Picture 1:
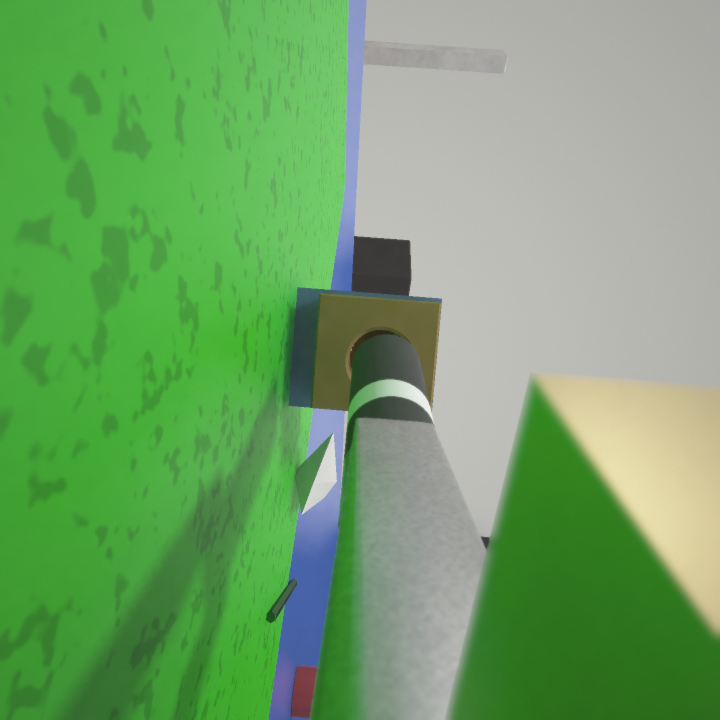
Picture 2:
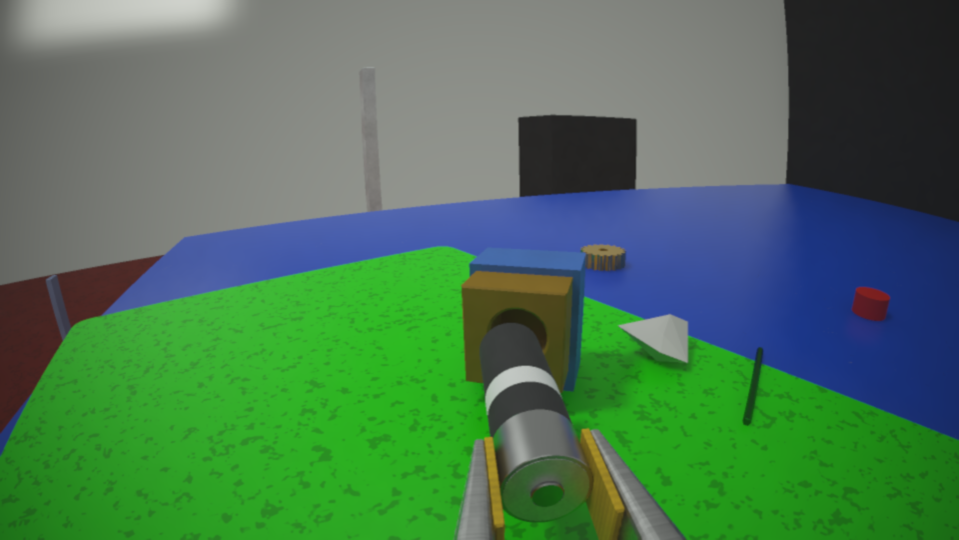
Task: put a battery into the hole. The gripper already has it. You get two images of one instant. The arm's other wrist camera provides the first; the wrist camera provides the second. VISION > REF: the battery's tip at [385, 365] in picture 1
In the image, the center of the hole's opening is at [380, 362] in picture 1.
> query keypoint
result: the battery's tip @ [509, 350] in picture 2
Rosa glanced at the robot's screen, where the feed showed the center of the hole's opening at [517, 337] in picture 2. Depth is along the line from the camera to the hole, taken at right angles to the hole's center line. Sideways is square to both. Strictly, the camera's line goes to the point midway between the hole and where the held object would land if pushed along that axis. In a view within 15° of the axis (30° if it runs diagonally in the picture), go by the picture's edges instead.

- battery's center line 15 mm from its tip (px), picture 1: [387, 387]
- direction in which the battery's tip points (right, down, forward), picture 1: [0.04, -0.40, 0.91]
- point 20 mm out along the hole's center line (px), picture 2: [503, 362]
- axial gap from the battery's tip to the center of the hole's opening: 13 mm
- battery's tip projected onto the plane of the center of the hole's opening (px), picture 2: [517, 334]
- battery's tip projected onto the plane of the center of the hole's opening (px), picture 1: [384, 362]
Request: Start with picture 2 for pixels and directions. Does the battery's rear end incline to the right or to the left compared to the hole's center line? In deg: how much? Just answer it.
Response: 18.4 deg right
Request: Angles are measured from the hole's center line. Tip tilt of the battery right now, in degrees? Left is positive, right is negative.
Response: +18.4°
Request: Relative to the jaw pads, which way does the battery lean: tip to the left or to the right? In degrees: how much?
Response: 0.0 deg
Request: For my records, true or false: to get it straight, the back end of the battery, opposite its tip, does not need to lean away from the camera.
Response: False
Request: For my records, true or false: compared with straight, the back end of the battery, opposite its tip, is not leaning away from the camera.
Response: True
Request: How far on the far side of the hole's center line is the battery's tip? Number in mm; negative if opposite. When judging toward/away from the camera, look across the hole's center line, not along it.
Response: -1
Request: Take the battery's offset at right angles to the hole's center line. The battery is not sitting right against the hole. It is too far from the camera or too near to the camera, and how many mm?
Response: Too near to the camera, by 1 mm.
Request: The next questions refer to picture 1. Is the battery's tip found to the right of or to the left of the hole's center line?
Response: right
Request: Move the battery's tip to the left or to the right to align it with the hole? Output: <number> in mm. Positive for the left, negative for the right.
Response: 1
